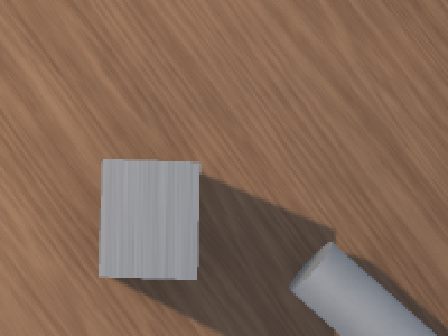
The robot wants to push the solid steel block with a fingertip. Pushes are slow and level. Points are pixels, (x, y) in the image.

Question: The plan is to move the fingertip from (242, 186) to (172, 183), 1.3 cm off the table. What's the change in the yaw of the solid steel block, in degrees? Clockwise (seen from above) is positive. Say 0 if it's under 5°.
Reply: -17

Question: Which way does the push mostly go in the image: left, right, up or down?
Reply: left
